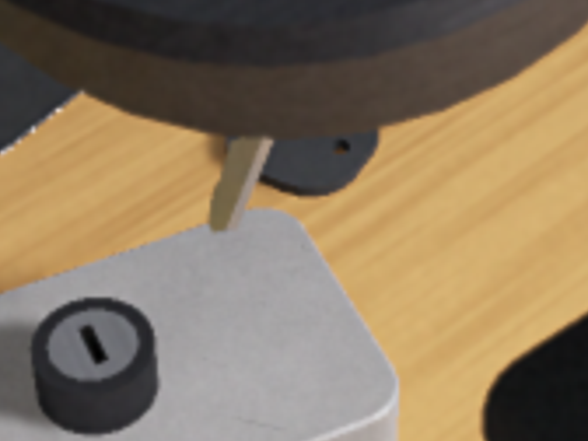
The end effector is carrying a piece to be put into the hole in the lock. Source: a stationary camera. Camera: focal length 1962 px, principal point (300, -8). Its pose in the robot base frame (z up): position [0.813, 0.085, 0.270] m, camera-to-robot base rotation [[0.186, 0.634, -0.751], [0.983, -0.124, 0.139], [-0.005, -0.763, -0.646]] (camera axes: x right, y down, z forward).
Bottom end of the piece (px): (215, 228)
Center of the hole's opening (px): (92, 344)
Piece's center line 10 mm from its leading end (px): (236, 175)
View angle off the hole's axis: 40.0°
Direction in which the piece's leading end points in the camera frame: [-0.33, 0.82, 0.47]
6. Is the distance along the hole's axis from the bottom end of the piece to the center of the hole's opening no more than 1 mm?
No
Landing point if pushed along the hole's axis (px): (219, 296)
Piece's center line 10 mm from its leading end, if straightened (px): (213, 180)
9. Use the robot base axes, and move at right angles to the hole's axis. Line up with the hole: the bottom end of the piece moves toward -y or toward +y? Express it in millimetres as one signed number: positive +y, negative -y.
-19.8
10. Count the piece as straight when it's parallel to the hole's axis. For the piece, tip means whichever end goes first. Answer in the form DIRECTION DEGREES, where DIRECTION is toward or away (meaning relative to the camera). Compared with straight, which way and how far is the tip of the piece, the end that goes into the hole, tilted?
toward 8.0
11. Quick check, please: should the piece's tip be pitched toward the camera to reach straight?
No
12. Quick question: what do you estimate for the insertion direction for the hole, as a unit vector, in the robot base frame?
[0.00, 0.00, -1.00]
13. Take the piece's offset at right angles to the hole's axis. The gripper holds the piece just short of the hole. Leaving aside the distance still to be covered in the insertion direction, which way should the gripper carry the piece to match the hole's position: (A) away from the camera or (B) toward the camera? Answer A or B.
B
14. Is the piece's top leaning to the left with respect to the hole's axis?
No
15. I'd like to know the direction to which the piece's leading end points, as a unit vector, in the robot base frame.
[0.11, -0.36, -0.93]
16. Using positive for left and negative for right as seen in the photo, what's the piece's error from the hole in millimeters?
-19.3 mm
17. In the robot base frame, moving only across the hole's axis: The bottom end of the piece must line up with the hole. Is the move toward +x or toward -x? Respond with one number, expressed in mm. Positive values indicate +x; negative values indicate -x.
+5.6
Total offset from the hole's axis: 20.5 mm
